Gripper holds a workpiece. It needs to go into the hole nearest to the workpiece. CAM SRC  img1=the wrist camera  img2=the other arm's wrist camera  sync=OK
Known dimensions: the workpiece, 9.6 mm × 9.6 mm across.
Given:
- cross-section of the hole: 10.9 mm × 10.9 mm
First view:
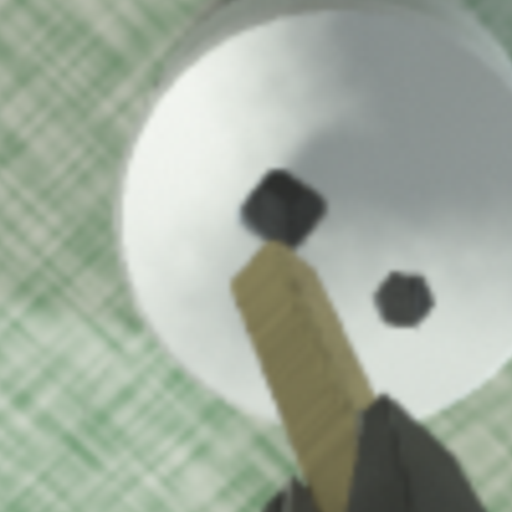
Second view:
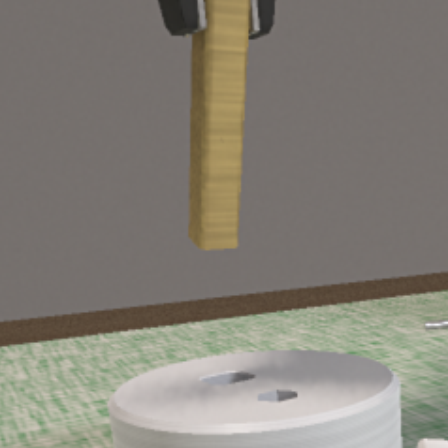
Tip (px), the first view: (273, 280)
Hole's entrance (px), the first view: (281, 211)
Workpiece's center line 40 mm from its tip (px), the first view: (347, 451)
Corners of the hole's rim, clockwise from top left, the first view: (273, 163), (331, 205), (288, 259), (230, 218)
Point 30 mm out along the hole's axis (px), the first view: (274, 272)
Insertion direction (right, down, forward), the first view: [-0.01, -0.41, 0.91]
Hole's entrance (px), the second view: (227, 377)
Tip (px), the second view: (213, 241)
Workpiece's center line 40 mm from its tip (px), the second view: (219, 60)
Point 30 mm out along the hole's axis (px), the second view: (214, 256)
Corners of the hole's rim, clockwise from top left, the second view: (197, 377), (235, 369), (257, 377), (217, 385)
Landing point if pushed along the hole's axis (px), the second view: (227, 377)
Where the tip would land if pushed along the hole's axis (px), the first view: (280, 211)
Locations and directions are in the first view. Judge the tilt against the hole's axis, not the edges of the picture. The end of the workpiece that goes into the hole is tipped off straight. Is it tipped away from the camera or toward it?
toward
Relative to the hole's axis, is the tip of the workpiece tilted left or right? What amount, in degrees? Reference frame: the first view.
Left, 15°
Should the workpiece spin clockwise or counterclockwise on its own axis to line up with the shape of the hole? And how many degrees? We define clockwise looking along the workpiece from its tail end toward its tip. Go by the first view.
Counterclockwise, 7°
